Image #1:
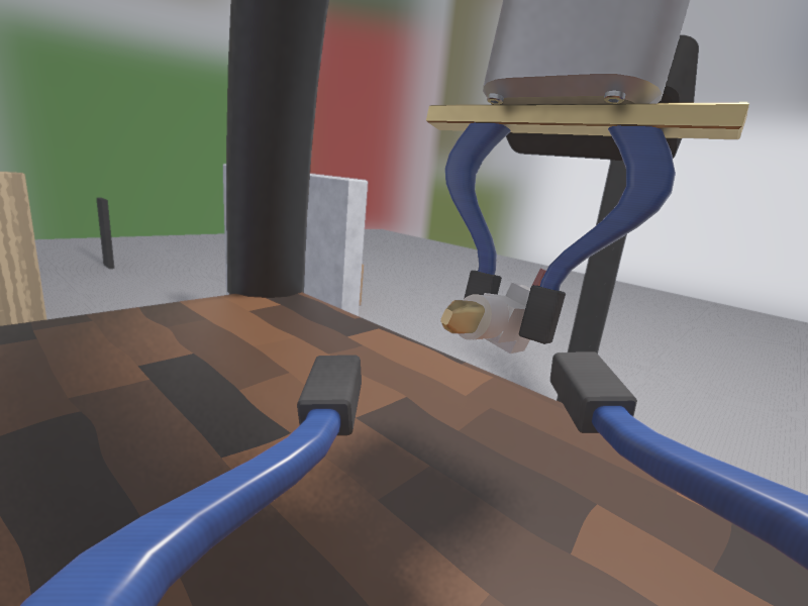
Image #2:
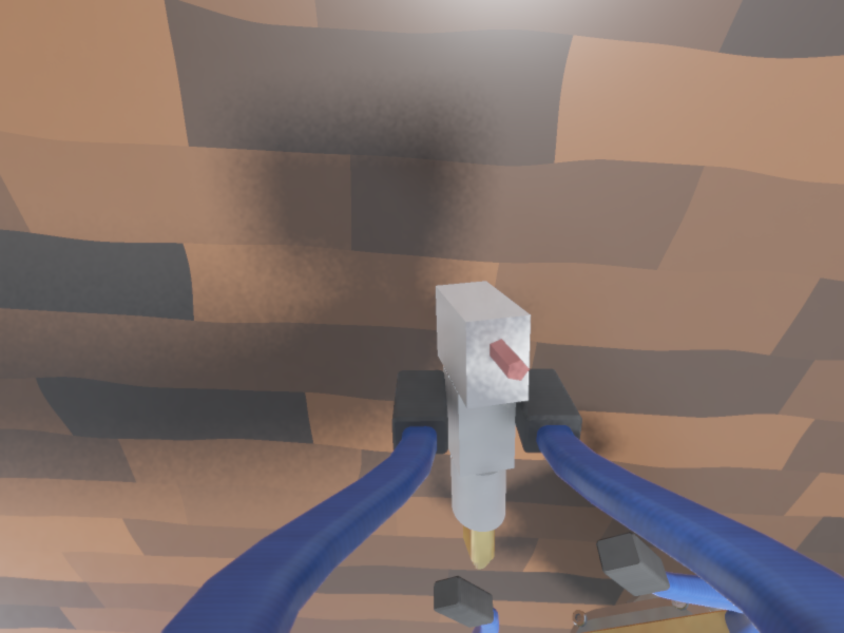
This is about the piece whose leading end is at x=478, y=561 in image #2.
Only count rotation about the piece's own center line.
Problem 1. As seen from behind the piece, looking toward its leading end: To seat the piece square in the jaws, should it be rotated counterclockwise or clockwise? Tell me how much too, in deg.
11° clockwise
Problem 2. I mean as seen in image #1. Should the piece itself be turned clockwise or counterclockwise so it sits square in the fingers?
counterclockwise
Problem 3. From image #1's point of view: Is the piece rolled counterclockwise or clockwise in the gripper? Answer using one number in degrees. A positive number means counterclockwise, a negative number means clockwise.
-11
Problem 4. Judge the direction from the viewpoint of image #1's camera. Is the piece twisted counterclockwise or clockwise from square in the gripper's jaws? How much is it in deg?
11° clockwise
